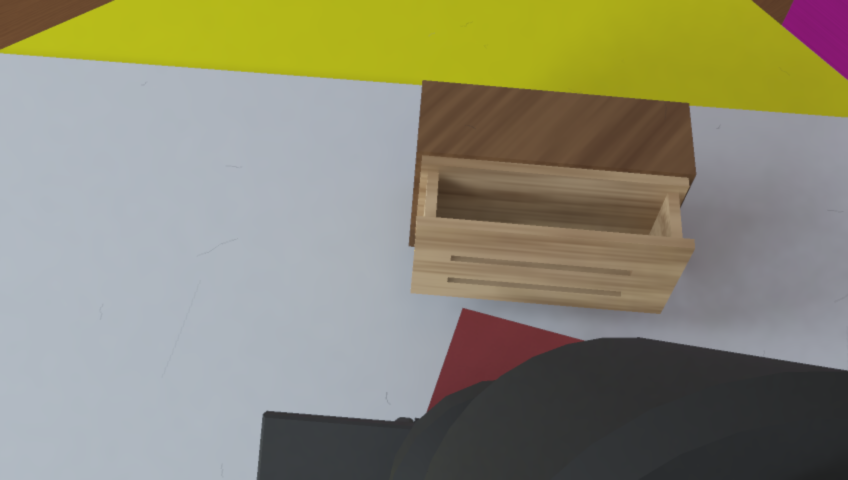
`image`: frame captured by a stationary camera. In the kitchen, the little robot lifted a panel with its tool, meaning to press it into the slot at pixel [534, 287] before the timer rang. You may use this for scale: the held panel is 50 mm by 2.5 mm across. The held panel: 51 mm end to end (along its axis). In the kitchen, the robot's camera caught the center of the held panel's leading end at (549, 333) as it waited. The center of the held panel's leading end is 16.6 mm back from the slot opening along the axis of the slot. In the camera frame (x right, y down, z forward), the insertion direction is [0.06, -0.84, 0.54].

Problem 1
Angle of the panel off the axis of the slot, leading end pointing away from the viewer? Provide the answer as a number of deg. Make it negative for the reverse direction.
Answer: 17

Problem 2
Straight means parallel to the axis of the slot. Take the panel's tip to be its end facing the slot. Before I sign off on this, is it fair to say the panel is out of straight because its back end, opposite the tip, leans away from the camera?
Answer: No

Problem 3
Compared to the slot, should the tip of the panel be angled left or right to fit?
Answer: Left.

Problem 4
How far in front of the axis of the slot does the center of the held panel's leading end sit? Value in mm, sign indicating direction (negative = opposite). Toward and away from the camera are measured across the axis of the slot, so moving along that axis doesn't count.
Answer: 3.1
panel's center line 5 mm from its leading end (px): (546, 346)
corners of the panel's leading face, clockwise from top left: (462, 307), (640, 354), (638, 360), (461, 313)
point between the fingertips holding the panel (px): (523, 434)
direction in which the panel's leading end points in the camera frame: [0.26, -0.63, 0.73]
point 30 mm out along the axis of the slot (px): (534, 382)
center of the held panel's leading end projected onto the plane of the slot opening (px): (549, 281)
